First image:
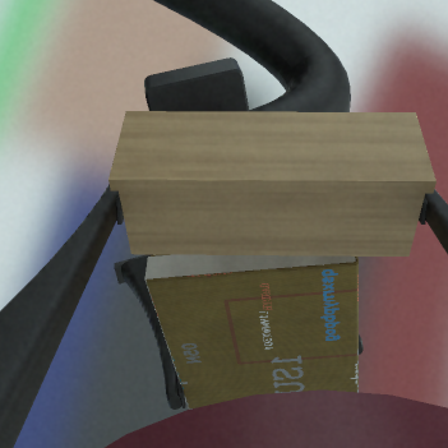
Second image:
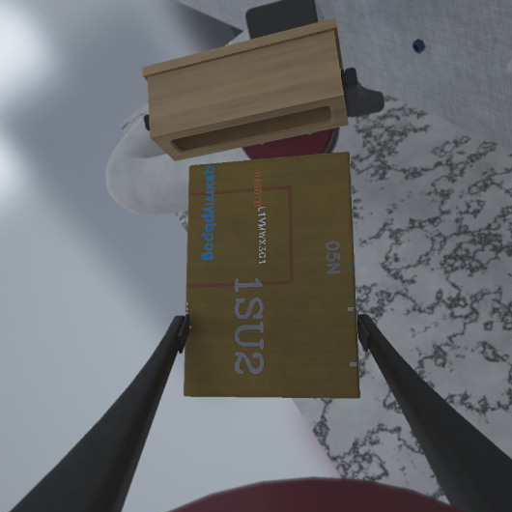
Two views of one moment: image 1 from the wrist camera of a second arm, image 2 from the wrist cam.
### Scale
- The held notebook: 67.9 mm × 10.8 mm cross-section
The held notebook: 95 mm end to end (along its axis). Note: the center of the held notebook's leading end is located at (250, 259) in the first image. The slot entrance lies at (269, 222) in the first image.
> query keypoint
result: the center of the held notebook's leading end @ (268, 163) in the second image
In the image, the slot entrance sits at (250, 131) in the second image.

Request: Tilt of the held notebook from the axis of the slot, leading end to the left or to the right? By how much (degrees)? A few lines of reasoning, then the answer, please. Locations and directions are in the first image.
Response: Leading end at (250, 259)
50 mm back along its center line: (264, 344)
If it were straight, that would be at (251, 341)
The difference has a component of 13.6 px to the right
At about 2.7 px/mm, that's 13.6 / 2.7 = 5.0 mm
Its tail end leans asin(5.0 / 50) = 6° that way, so its leading end points to the left
Answer: Left, 6 deg

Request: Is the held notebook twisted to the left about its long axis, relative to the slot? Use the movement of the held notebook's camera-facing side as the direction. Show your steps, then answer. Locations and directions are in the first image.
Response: Across its leading end, its midline runs from (147, 267) to (356, 250)
Matched to the slot, that would run from (147, 264) to (356, 253)
So it's rolled about 2° to the right
Answer: No

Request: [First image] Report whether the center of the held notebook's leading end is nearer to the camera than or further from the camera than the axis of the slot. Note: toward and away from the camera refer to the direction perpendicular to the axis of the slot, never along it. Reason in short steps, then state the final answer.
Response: The first image: leading end at (250, 259), slot at (269, 222)
The second image: leading end at (268, 163), slot at (250, 131)
Let g be the gap along the axis, d the offset away from the first image's camera, and s the offset to the right in the first image
s ≈ -5.7 mm
In the first image it looks 11.6 mm out along the axis: 0.64 g - 0.77 d - 0.02 s = 11.6
In the second image it looks 13.6 mm out along the axis: 0.87 g - 0.48 d + 0.11 s = 13.6
Solving: g = 15.0 mm, d = -2.4 mm
Answer: Nearer

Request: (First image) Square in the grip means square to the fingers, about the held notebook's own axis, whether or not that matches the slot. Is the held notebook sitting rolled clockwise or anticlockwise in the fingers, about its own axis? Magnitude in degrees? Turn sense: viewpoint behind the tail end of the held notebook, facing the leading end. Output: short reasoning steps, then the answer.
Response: Across its leading end, its midline runs from (147, 267) to (356, 250)
Square in the fingers, that would run from (147, 287) to (349, 232)
So it's rolled about 13° anticlockwise
Answer: Anticlockwise, 13 deg

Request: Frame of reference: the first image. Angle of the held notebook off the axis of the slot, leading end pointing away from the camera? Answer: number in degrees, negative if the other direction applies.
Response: 2

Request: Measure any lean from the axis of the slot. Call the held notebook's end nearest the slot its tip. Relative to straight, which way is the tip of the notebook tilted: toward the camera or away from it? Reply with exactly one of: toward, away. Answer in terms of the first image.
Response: away

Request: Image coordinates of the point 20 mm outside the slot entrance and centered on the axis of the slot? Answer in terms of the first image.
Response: (268, 262)

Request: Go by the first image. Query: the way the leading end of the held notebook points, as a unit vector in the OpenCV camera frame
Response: [-0.11, -0.79, -0.61]

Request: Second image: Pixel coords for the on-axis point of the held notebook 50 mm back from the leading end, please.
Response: (269, 280)

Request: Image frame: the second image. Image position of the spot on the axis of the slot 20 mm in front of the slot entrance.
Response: (255, 174)

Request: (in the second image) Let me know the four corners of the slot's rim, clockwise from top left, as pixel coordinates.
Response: (169, 141), (329, 106), (332, 121), (181, 153)

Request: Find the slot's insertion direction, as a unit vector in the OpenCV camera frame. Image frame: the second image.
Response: [-0.10, -0.97, 0.24]

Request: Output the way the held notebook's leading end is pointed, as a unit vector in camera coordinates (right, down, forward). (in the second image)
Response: [-0.01, -0.98, 0.19]

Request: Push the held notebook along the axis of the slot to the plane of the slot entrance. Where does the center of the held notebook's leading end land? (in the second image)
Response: (265, 131)

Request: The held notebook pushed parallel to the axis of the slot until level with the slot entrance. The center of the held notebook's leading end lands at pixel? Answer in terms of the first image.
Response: (250, 229)

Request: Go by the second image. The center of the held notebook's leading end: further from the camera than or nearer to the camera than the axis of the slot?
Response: Further

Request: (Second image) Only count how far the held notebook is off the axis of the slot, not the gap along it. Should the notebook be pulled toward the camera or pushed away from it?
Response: pulled
